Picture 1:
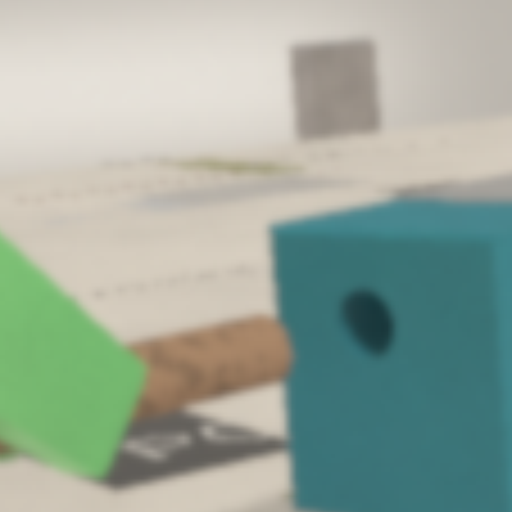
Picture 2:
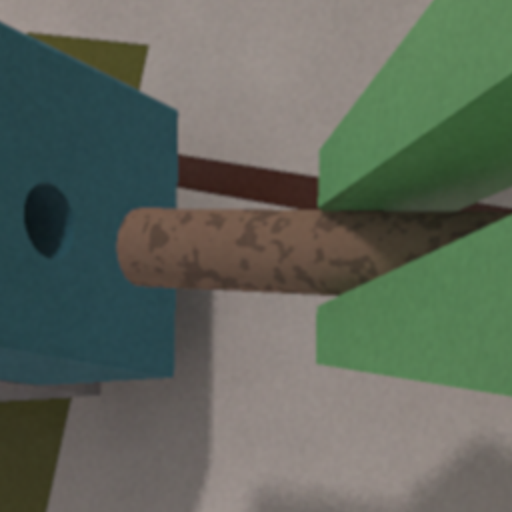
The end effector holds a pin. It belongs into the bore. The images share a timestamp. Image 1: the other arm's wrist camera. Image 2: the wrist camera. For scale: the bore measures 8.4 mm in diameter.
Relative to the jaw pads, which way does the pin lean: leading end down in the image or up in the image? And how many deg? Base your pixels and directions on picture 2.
Up, 7°
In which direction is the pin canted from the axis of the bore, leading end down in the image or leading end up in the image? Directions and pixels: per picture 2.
Up
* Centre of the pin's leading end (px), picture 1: [267, 349]
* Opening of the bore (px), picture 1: [366, 324]
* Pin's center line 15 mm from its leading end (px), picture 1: [158, 375]
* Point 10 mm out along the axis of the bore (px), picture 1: [308, 340]
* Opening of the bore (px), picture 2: [49, 221]
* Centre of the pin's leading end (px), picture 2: [141, 247]
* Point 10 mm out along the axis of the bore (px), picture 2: [119, 210]
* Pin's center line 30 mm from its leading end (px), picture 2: [391, 255]
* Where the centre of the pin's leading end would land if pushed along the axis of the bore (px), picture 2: [54, 258]
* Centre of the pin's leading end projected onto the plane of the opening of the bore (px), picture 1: [340, 329]
